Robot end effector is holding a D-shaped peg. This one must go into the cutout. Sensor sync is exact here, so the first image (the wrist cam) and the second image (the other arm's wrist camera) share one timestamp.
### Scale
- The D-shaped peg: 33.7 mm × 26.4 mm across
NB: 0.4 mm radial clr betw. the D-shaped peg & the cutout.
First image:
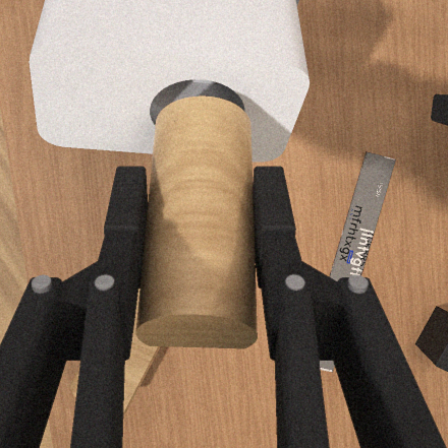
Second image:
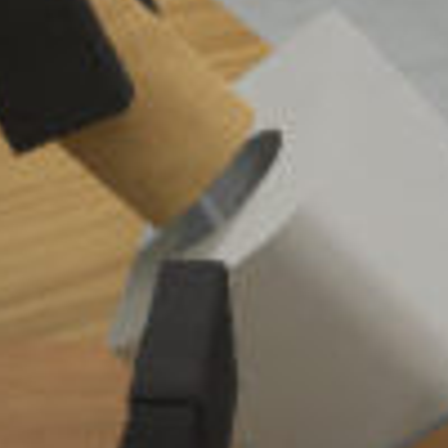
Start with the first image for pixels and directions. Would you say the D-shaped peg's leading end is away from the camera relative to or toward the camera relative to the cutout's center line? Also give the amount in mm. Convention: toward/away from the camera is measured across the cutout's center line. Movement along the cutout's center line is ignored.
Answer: 0.5 mm toward
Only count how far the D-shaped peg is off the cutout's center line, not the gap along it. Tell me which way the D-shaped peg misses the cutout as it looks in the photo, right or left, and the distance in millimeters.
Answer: Right, 2.1 millimeters
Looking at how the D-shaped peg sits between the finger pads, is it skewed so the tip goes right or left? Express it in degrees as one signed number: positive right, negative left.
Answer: +2
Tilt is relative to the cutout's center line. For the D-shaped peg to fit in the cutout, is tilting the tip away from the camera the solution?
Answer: Yes
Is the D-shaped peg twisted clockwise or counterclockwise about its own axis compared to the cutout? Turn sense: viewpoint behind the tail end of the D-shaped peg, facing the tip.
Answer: counterclockwise
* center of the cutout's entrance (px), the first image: (197, 113)
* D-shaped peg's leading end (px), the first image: (203, 127)
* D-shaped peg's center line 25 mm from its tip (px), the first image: (201, 187)
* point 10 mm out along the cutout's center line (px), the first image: (197, 134)
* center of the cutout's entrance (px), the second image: (220, 190)
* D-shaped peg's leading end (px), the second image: (197, 170)
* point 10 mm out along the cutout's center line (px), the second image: (186, 158)
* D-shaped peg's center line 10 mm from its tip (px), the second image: (160, 137)
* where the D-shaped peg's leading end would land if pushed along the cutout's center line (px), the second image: (222, 194)
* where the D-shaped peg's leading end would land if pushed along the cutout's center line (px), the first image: (203, 112)
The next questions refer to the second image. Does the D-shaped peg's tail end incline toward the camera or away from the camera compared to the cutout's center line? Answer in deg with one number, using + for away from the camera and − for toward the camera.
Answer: +2
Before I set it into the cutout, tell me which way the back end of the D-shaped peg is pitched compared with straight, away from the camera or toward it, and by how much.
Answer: Away from the camera by 2°
